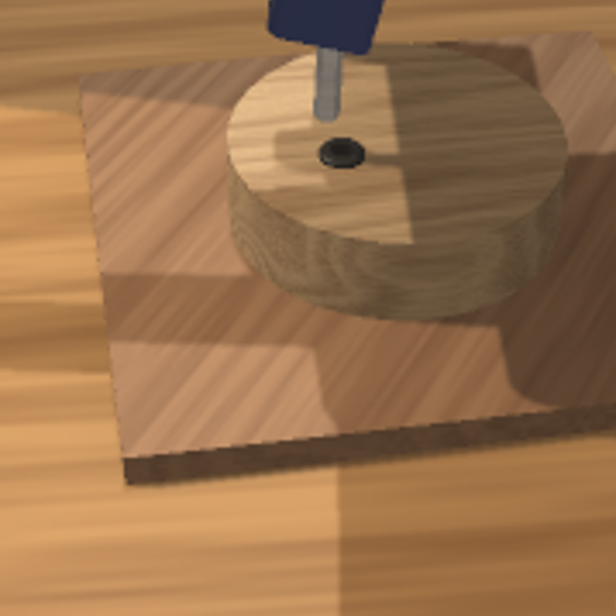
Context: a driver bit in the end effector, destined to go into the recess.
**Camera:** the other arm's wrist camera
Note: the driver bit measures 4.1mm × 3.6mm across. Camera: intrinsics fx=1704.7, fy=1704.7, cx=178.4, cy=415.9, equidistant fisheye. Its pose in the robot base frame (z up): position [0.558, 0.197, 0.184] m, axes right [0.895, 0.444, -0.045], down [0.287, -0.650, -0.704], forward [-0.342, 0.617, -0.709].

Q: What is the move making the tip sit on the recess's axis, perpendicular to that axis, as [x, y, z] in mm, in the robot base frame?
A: [2.3, 1.3, 0.0]

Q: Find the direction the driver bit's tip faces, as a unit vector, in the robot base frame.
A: [-0.05, 0.01, -1.00]

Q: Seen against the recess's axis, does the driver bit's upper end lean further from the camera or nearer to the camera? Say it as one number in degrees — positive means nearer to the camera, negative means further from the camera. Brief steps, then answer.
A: If it were straight, the driver bit would be seen about 55° from end-on
It's seen about 53° from end-on
Its upper end leans 55 - 53 = 2° nearer to the camera, so its tip points further from the camera
So: 2

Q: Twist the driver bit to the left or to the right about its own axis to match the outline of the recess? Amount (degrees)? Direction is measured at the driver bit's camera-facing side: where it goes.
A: Hard to tell from this view: somewhere between 21 degrees left and 32 degrees right. A closer look or another angle would help.

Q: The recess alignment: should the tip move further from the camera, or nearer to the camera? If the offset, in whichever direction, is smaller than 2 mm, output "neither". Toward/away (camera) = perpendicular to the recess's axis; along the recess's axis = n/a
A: neither

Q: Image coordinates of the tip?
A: (326, 115)

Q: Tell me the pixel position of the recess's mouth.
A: (342, 149)

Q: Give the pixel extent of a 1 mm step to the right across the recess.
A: 6.3

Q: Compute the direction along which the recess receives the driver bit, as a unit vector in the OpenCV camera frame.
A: [0.05, 0.70, 0.71]

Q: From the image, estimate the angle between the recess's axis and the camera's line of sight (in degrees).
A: 54 degrees

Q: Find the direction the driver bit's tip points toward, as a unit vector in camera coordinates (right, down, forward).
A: [0.01, 0.68, 0.73]

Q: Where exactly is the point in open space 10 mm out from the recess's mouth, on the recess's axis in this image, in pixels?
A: (343, 98)

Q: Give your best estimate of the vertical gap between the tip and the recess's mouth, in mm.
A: 6.8 mm

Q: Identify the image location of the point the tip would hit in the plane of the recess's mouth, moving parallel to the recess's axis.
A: (325, 150)

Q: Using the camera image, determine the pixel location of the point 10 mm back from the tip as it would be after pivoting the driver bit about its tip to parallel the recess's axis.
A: (326, 62)

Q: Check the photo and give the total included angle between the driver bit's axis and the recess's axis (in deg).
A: 3 degrees
